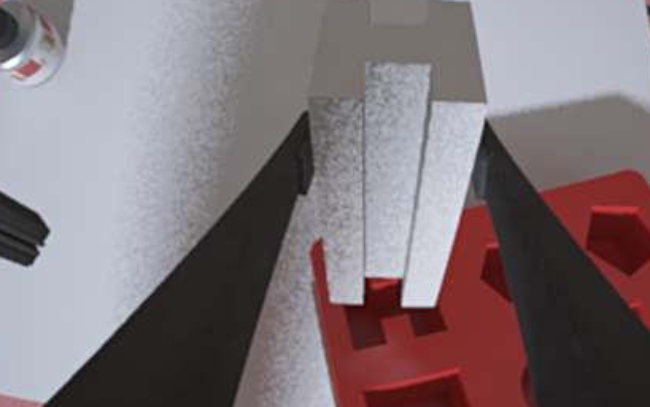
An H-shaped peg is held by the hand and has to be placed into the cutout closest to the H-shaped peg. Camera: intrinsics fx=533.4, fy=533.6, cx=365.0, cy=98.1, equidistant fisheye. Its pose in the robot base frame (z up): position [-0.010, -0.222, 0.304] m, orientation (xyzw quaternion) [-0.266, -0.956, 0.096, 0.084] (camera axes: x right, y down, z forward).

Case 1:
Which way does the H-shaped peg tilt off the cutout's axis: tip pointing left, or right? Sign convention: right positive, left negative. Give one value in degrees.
-1

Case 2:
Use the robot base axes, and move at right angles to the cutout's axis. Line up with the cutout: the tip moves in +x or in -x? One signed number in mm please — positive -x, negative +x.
2.1

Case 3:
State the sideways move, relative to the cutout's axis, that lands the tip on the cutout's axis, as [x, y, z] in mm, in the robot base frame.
[-2.1, 2.8, 1.2]

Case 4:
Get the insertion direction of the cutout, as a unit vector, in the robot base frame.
[0.20, 0.51, -0.84]

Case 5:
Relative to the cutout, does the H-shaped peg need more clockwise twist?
No.

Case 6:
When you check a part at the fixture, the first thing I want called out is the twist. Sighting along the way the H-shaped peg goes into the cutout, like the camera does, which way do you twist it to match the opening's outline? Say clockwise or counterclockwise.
counterclockwise

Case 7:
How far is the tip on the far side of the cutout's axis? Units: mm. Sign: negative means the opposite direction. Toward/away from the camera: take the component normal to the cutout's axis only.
1.2

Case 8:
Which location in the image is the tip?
(383, 260)

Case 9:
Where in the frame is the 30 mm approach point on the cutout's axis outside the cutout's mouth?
(392, 268)

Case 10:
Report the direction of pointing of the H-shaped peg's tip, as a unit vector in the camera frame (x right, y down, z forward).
[-0.01, 0.71, 0.70]

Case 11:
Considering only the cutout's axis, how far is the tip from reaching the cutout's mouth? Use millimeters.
34.6 mm

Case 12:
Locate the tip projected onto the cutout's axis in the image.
(392, 263)

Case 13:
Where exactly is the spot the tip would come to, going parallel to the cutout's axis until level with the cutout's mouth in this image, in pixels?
(382, 296)
